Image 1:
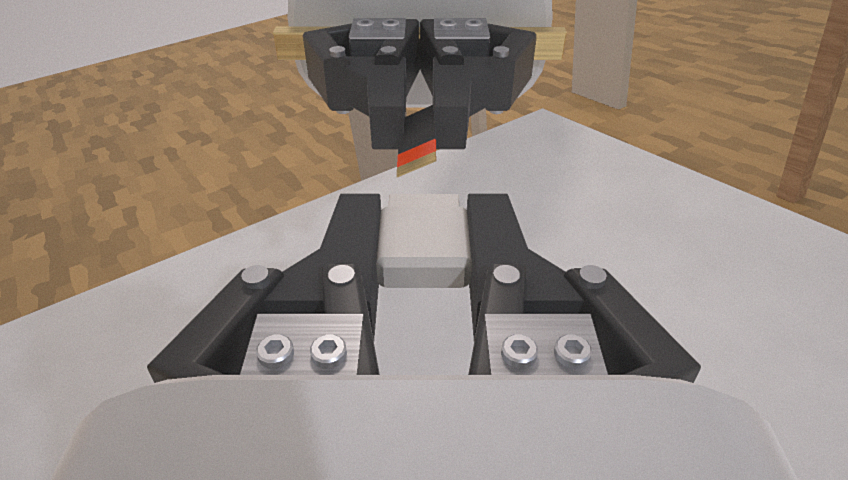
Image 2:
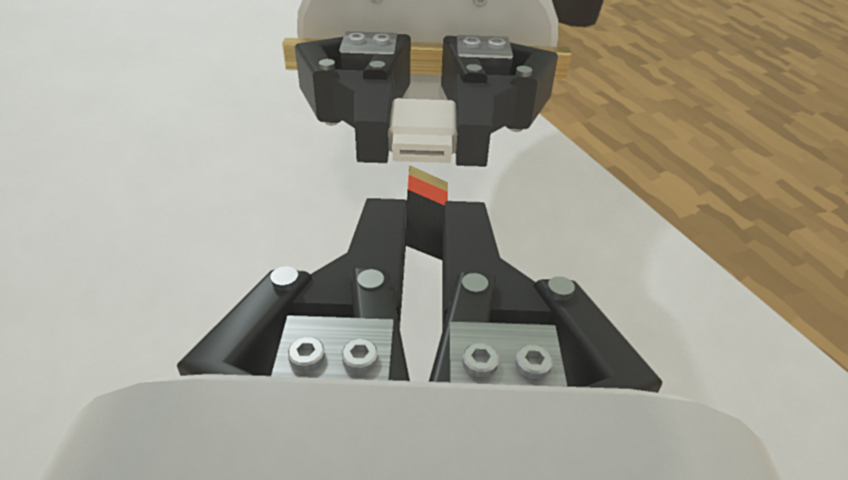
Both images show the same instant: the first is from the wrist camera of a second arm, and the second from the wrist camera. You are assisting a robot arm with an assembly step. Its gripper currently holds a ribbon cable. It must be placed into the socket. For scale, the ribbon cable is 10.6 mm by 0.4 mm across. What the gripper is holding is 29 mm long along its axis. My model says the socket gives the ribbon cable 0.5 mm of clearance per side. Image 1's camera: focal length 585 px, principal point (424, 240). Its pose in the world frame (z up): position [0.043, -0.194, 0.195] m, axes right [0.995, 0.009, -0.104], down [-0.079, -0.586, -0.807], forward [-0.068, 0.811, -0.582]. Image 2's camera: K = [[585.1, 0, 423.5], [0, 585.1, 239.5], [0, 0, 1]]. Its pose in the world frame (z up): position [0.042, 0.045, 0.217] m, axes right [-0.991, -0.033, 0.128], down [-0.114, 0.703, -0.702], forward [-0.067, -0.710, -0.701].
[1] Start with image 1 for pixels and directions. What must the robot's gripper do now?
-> Turn the ribbon cable 26° counterclockwise, as seen from its back end. Shift the ribbon cable 0.19 cm right and 0.14 cm away from the camera. Then guide it straight in.
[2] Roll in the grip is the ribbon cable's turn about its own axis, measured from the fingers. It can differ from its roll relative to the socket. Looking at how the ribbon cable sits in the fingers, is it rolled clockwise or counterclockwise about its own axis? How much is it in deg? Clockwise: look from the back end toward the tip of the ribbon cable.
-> clockwise, 26°
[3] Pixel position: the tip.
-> (416, 169)
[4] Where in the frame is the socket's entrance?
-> (424, 203)
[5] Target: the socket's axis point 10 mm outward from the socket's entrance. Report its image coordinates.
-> (424, 178)
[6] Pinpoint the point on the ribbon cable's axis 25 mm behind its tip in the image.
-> (417, 119)
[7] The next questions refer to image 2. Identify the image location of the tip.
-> (428, 174)
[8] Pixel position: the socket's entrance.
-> (421, 153)
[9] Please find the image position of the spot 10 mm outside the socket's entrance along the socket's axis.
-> (420, 174)
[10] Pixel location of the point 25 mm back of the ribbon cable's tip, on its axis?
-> (426, 240)
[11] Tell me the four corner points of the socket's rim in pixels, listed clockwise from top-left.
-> (399, 150), (444, 151), (443, 156), (399, 154)
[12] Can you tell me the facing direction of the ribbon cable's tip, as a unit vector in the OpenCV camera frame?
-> [0.02, -0.65, 0.76]
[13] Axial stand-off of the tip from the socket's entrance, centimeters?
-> 1.20 cm
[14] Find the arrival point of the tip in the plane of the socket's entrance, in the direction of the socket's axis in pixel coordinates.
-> (429, 148)
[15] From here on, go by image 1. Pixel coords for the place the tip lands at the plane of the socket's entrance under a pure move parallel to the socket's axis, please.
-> (415, 198)
